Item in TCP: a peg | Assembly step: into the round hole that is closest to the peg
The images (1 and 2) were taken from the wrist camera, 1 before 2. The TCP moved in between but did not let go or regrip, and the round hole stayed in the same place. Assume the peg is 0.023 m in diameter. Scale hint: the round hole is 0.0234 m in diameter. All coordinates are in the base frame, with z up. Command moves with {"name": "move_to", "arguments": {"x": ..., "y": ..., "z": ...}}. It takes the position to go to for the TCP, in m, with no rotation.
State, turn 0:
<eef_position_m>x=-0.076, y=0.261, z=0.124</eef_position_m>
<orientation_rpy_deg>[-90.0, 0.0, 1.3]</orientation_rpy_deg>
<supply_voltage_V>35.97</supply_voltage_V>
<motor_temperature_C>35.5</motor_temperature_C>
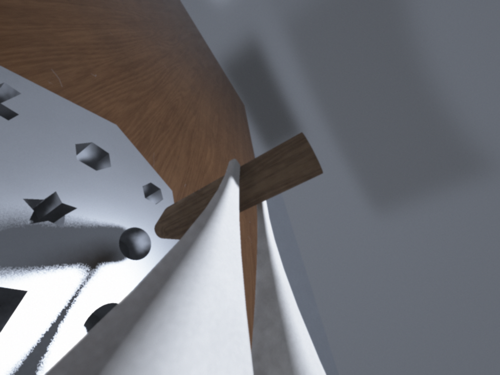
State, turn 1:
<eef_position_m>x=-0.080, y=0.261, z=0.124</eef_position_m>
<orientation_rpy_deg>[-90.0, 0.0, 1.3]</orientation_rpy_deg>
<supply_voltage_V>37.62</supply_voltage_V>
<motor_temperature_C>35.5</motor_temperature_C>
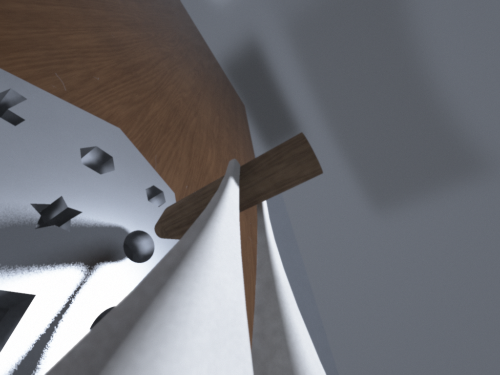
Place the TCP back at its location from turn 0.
{"name": "move_to", "arguments": {"x": -0.076, "y": 0.261, "z": 0.124}}
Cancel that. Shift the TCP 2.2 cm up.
{"name": "move_to", "arguments": {"x": -0.080, "y": 0.261, "z": 0.146}}
